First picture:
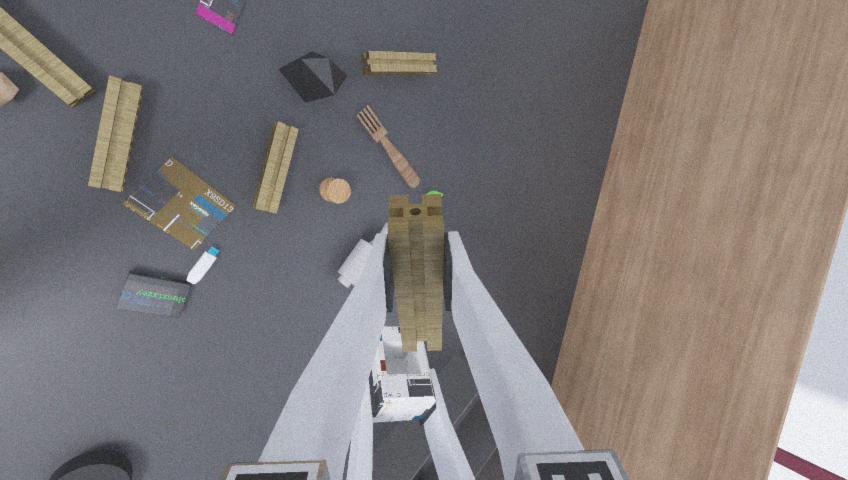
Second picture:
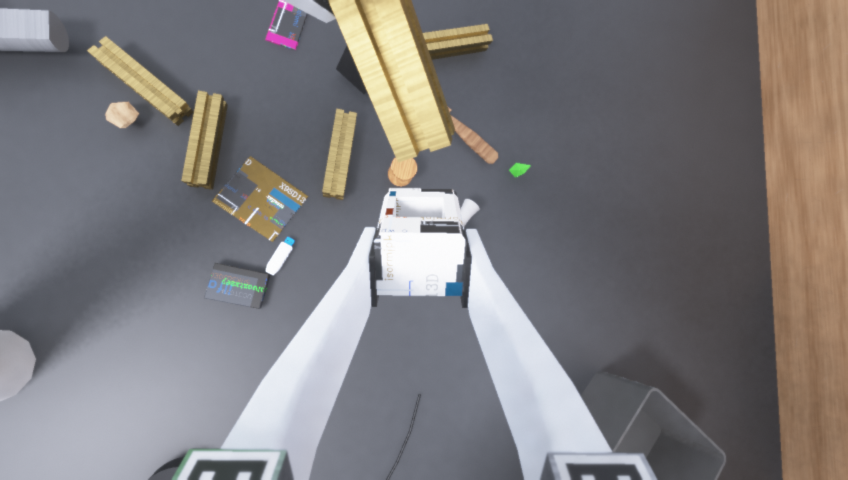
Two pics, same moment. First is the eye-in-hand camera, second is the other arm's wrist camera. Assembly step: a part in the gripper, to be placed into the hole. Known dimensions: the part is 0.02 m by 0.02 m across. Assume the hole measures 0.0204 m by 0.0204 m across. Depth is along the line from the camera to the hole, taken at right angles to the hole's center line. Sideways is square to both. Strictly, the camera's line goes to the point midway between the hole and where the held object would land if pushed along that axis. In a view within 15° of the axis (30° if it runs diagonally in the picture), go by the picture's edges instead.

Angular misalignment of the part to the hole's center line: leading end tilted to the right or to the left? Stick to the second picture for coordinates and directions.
right

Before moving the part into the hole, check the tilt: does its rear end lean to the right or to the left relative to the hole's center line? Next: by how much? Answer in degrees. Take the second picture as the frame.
22° left

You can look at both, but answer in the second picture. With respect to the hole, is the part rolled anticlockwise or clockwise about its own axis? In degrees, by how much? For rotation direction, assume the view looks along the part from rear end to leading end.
9° clockwise
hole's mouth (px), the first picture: [401, 357]
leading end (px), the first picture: [421, 333]
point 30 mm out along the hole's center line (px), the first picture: [419, 328]
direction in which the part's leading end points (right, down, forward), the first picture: [0.02, 0.70, 0.71]
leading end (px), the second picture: [427, 145]
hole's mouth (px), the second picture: [419, 206]
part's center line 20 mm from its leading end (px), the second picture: [407, 92]
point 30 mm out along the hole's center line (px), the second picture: [420, 131]
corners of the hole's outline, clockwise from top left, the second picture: [395, 196], [443, 197], [445, 217], [392, 217]
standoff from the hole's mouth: 25.2 mm
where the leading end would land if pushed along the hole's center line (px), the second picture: [426, 207]
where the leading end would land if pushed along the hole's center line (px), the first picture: [406, 357]

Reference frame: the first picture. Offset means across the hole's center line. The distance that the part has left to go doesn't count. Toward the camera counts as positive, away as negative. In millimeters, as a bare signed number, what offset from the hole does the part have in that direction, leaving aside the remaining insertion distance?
-1.6

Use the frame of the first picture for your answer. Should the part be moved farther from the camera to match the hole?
No
